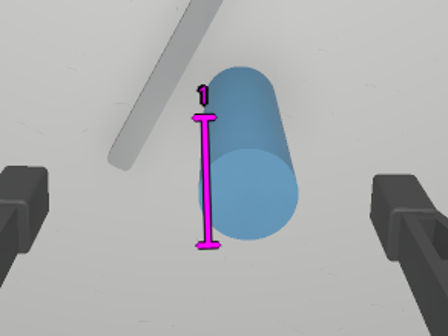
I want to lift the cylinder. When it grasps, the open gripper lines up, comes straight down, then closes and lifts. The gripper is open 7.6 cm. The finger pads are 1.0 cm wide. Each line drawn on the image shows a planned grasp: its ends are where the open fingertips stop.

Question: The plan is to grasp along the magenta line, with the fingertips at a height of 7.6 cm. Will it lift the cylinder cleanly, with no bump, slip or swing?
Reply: No.
